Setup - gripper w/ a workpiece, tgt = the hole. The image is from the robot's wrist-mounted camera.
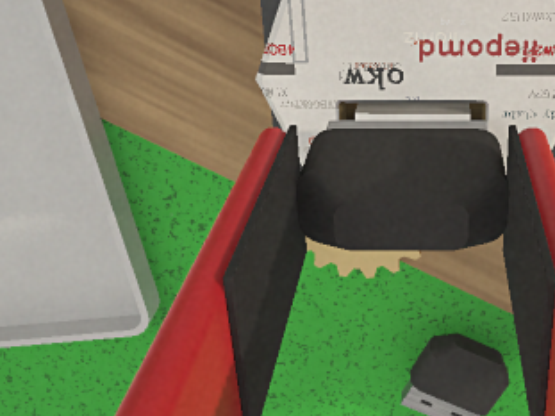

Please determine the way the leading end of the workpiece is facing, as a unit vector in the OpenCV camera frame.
[0.00, -0.44, 0.90]

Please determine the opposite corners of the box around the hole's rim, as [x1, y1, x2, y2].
[338, 102, 486, 138]

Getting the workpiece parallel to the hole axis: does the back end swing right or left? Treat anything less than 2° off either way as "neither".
neither

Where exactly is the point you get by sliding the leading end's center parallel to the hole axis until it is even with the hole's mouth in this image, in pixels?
[409, 115]

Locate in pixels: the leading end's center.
[407, 138]

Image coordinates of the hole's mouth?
[412, 120]

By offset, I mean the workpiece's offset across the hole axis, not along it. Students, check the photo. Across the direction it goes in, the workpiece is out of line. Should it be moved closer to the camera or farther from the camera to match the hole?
Farther

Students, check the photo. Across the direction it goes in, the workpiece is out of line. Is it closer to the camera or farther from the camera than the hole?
Closer

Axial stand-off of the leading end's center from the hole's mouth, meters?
0.0109 m

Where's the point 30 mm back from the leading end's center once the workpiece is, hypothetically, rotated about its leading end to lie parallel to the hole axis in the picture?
[398, 221]
